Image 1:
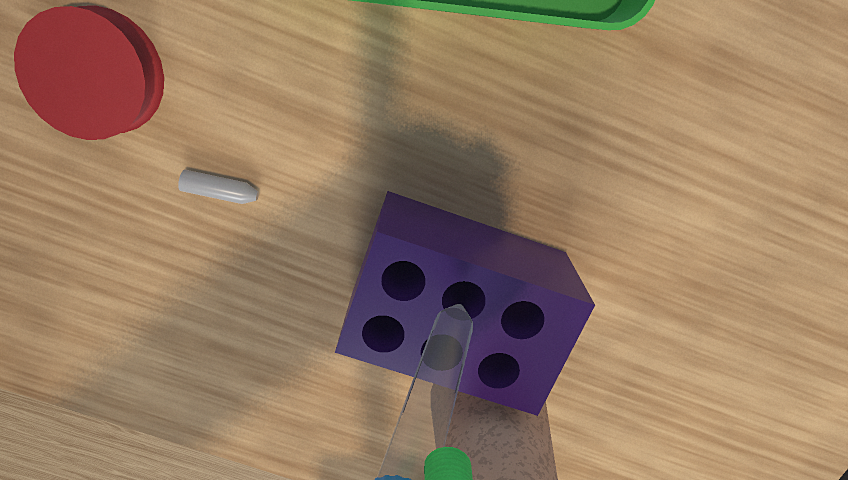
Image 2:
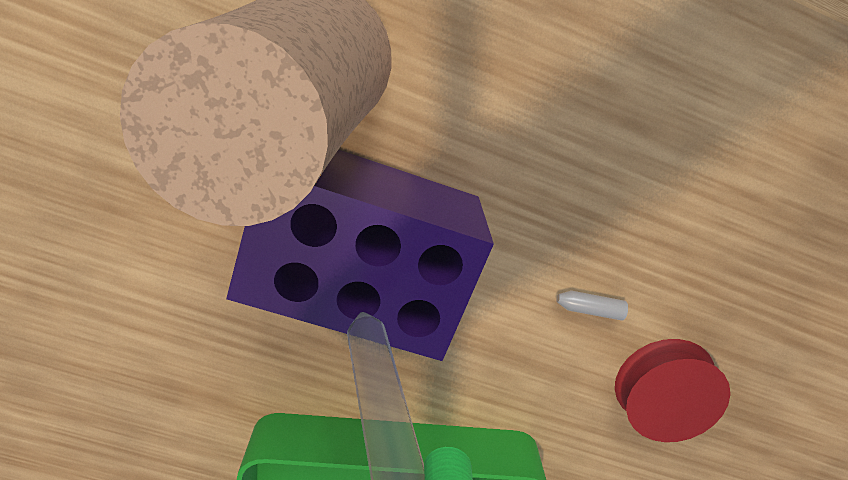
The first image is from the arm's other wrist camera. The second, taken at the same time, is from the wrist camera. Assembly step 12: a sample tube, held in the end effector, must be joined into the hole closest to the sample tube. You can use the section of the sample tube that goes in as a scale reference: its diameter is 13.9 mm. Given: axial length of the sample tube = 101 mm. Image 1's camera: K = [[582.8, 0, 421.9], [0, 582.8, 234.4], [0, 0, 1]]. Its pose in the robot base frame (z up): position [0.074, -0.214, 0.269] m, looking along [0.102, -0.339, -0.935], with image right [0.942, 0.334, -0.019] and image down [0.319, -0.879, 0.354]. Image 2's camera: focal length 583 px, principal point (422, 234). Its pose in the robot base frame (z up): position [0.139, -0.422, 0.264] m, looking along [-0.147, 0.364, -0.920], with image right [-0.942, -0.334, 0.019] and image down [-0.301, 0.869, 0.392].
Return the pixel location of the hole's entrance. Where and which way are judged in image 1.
(463, 301)

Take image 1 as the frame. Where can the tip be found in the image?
(459, 308)

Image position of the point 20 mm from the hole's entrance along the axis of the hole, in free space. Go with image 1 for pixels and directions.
(466, 326)

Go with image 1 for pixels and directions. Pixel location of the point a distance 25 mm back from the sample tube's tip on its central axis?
(448, 343)

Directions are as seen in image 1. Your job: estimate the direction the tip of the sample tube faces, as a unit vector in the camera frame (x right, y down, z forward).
[0.20, -0.36, 0.91]

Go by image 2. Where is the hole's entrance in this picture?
(358, 300)

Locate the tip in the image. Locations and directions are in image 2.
(362, 316)

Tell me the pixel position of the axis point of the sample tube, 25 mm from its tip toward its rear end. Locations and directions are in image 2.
(370, 352)

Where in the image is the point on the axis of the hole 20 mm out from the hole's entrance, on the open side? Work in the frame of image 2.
(353, 328)

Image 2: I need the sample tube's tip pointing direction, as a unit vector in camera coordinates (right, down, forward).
[-0.20, -0.37, 0.91]

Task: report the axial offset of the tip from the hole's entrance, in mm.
8.9 mm

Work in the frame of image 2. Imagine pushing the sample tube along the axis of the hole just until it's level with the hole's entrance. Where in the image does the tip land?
(364, 304)

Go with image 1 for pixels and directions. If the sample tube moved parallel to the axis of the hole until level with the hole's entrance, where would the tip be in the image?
(458, 297)

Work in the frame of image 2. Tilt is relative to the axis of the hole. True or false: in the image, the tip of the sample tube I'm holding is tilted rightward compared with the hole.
False

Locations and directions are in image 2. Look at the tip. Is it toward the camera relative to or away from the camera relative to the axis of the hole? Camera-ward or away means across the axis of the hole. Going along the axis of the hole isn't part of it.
away

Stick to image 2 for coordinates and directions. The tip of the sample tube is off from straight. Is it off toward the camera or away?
away

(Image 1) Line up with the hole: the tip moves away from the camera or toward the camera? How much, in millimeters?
away, 1.8 mm
